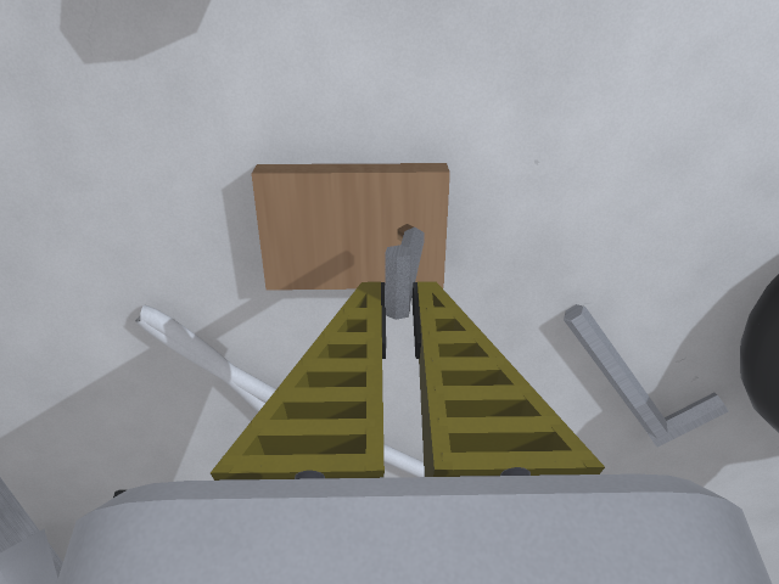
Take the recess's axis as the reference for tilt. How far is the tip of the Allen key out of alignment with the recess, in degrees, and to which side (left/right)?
9 degrees, right

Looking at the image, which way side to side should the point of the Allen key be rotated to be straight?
Left

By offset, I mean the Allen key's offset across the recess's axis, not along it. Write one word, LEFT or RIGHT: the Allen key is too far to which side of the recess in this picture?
RIGHT

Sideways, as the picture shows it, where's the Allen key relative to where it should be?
Too far right

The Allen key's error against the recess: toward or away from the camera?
Toward
